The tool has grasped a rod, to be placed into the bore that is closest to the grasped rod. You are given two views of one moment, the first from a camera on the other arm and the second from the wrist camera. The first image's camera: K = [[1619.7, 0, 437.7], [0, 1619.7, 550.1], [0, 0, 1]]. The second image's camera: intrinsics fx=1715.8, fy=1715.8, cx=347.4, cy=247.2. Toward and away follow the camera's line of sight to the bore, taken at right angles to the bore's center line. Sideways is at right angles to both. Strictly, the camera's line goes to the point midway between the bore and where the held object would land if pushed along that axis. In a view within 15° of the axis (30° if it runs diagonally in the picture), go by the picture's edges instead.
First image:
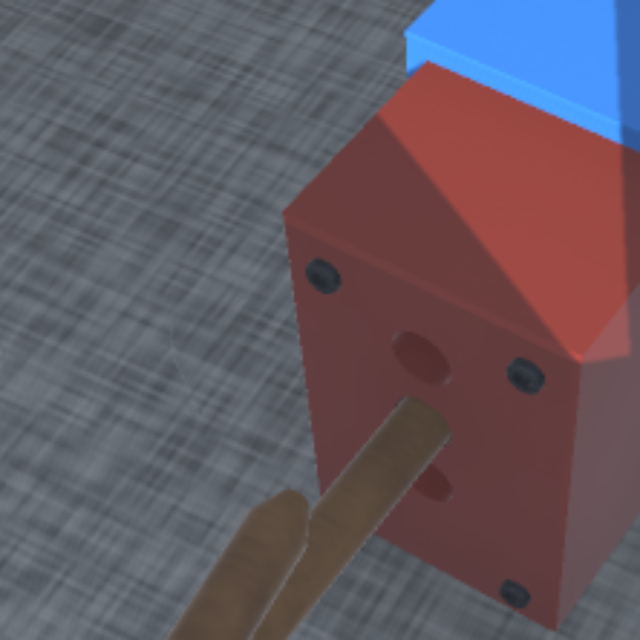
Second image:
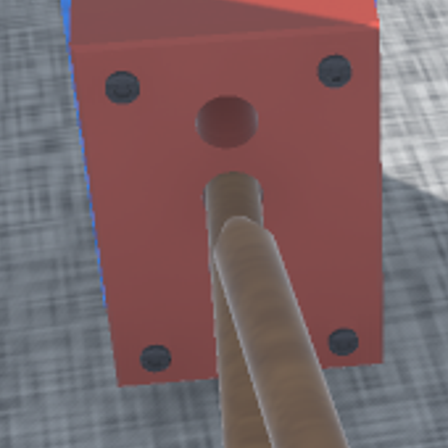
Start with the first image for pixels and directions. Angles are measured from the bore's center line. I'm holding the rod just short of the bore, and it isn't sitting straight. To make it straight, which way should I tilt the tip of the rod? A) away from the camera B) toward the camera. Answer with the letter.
B

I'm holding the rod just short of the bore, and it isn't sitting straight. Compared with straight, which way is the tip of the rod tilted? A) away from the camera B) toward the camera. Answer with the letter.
A

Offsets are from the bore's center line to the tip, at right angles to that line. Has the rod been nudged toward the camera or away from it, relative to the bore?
Toward it

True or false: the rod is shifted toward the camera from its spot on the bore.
True

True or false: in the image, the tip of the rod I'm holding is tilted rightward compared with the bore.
False

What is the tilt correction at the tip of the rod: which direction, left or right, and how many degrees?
Right, 7°

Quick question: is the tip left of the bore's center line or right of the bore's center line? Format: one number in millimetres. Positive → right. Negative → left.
-0.5
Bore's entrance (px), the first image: (421, 358)
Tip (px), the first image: (295, 499)
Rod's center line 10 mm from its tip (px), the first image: (246, 577)
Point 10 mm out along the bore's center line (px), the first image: (367, 422)
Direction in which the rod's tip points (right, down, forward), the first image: [0.43, -0.76, 0.48]
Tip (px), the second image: (237, 227)
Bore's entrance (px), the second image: (227, 122)
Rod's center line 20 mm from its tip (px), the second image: (276, 346)
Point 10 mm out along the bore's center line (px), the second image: (231, 171)
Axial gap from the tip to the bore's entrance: 22.5 mm
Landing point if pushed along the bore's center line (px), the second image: (226, 113)
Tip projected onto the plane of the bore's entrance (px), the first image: (421, 350)
